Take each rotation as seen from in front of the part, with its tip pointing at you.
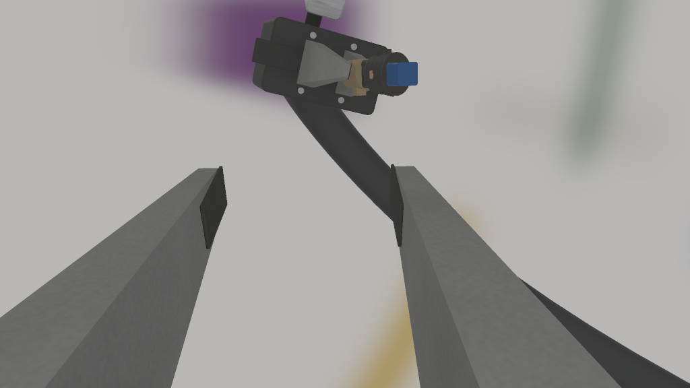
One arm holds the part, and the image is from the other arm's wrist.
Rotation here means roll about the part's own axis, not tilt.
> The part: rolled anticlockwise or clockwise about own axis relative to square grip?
anticlockwise
